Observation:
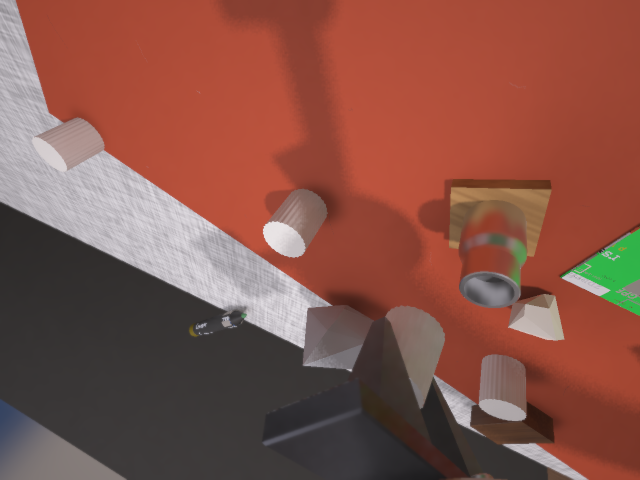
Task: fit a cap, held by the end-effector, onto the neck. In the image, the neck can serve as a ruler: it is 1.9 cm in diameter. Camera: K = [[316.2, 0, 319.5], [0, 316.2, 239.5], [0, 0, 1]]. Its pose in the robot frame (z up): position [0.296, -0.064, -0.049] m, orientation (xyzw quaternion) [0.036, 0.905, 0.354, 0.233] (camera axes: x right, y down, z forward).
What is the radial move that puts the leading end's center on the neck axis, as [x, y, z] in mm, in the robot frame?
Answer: [-25.0, -23.0, 0.0]
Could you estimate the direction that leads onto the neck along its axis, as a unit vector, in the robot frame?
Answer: [0.00, 0.00, -1.00]
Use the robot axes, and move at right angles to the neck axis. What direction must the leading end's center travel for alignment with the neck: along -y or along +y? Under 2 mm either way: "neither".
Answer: -y
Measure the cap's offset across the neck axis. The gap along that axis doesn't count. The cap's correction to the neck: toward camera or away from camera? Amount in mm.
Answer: Toward camera, 24.7 mm.
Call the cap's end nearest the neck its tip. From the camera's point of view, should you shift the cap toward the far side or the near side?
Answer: The near side
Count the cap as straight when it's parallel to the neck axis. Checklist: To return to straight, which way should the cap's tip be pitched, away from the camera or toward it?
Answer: The tip should be pitched 11° toward the camera.
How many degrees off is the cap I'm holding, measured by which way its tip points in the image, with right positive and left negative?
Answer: 6°
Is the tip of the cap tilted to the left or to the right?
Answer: The tip is tilted to the right.
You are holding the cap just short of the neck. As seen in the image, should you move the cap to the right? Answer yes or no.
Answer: Yes
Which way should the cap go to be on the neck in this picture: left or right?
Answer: right
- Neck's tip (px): (488, 291)
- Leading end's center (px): (413, 329)
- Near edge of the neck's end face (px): (493, 273)
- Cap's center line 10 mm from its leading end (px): (406, 347)
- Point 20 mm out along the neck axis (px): (484, 340)
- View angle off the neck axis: 49°
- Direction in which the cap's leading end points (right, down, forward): [0.51, -0.49, 0.70]
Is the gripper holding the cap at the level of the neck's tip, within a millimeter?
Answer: No
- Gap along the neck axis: 6.9 mm
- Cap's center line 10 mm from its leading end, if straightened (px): (408, 350)
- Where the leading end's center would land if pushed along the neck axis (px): (417, 315)
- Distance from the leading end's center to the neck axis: 34.0 mm
